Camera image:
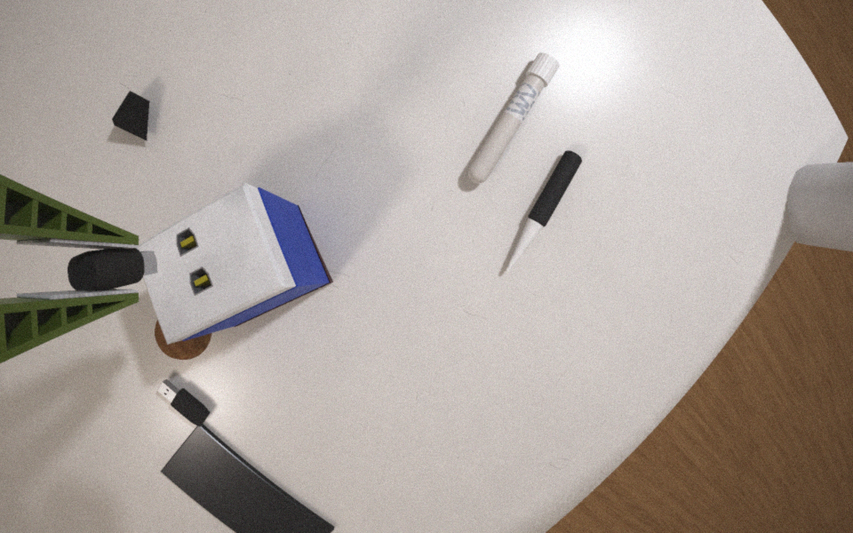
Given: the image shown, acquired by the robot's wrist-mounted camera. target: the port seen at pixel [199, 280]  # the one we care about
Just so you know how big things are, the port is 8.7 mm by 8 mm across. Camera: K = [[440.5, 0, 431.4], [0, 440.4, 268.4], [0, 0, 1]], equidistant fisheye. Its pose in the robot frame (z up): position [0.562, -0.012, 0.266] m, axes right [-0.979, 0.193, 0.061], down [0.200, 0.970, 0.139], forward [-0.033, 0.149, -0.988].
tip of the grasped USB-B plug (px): (148, 261)
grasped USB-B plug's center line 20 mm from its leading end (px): (113, 267)
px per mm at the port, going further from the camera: 2.1
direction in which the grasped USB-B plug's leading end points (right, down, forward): [-0.04, -0.10, 0.99]
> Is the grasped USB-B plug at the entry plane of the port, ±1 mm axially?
no
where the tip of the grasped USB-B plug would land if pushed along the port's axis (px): (192, 262)
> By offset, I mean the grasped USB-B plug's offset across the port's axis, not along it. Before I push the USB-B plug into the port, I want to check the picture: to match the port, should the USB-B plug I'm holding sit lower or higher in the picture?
lower
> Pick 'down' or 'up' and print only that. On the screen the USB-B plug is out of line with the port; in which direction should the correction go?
down
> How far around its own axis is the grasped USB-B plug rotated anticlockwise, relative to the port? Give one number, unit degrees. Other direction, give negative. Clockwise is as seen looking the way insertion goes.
-23.8
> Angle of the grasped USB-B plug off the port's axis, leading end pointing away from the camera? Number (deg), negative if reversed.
2.4
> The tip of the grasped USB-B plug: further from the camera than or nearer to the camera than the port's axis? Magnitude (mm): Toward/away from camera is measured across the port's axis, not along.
further, 3.5 mm
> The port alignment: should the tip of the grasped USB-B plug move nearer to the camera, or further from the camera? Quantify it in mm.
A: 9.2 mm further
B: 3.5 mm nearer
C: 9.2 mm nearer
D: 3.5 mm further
B
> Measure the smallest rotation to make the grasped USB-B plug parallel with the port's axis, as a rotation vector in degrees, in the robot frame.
[6, 1, 0]
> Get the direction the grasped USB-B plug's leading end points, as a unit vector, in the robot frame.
[-0.01, 0.04, -1.00]
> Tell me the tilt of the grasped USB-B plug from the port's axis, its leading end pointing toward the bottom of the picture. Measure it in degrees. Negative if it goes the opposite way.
-5.9
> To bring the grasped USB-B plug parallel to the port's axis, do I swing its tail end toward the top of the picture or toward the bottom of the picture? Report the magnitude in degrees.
up, 5.9 degrees
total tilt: 6.4 degrees
